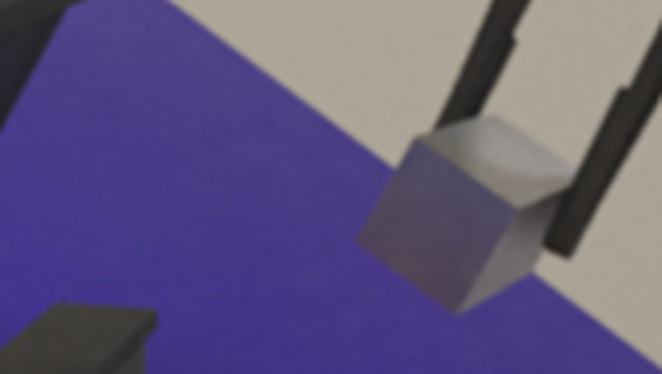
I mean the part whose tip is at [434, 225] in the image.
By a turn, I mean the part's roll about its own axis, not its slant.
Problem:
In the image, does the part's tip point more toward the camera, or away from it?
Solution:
Toward
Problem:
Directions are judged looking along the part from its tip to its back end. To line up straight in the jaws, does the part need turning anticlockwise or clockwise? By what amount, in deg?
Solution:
Anticlockwise, 8°
